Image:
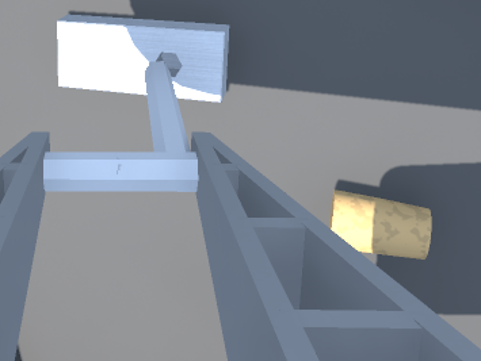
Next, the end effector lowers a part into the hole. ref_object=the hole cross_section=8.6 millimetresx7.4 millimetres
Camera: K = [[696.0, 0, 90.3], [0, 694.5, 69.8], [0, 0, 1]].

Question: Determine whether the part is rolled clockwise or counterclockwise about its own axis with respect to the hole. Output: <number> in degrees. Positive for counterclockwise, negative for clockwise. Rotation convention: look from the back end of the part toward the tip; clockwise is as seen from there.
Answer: 1
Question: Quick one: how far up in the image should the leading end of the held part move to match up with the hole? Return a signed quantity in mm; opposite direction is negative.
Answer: 2.1
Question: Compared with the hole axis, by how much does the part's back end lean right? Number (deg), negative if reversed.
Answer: 16
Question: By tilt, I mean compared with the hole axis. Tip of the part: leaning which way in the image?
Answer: Left
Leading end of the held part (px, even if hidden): [156, 71]
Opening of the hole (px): [168, 64]
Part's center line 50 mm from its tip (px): [168, 129]
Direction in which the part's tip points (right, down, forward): [0.04, -0.26, 0.96]
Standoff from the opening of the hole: 1.1 mm
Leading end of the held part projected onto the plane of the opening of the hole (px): [157, 70]
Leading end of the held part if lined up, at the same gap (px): [167, 65]
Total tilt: 16 degrees
